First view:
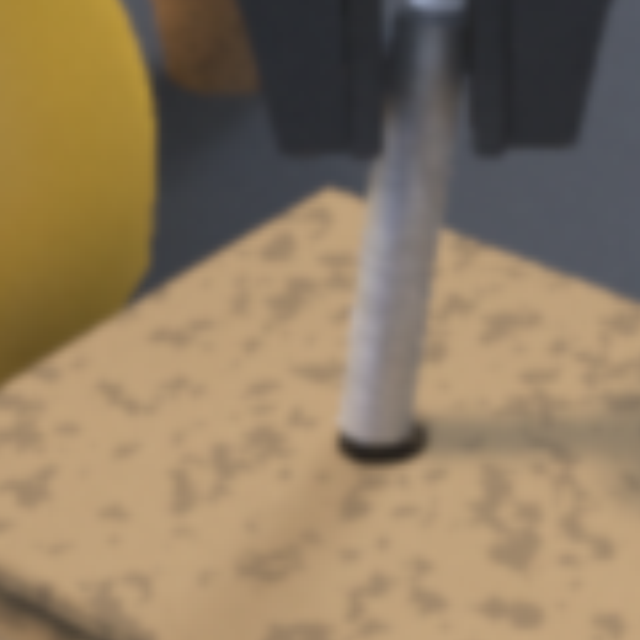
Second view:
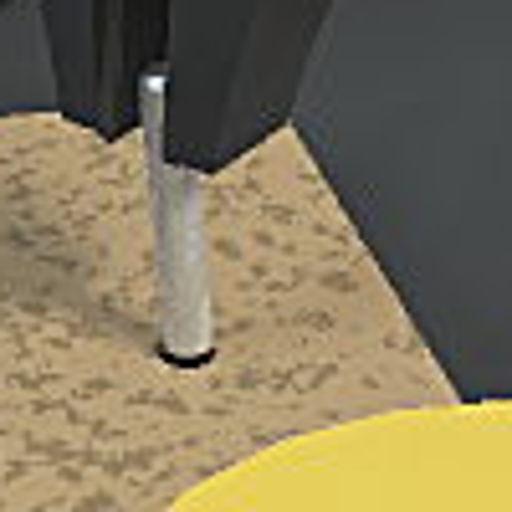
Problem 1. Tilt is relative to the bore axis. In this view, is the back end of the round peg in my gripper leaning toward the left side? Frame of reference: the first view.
No
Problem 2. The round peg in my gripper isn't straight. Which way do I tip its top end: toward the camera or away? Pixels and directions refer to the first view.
Toward the camera.
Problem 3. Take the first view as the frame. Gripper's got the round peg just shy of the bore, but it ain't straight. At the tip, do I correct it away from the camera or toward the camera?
Away
